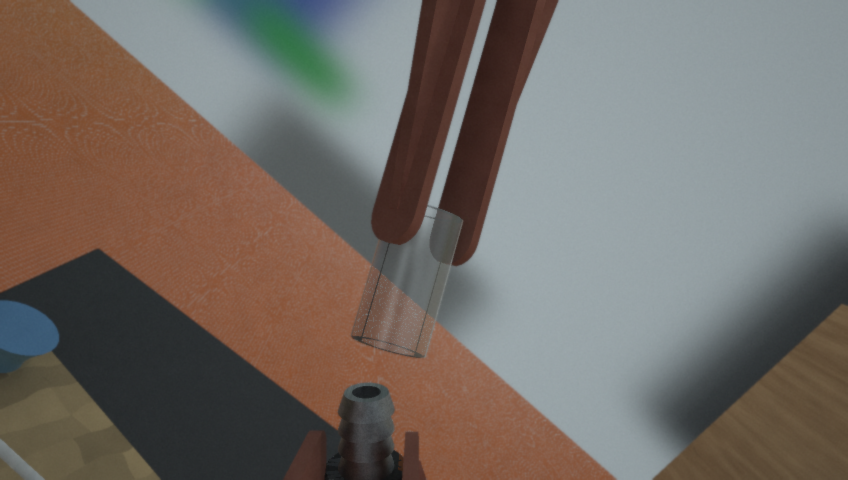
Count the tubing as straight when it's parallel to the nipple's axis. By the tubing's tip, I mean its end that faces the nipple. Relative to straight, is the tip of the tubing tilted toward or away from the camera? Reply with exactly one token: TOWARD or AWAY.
TOWARD
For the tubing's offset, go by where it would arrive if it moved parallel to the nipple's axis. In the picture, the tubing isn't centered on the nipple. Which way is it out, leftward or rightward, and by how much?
Rightward, 5 mm
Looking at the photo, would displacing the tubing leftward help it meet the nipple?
Yes
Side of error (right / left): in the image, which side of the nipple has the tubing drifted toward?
Right
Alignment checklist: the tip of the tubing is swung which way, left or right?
left
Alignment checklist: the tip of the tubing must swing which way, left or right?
right
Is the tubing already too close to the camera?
No
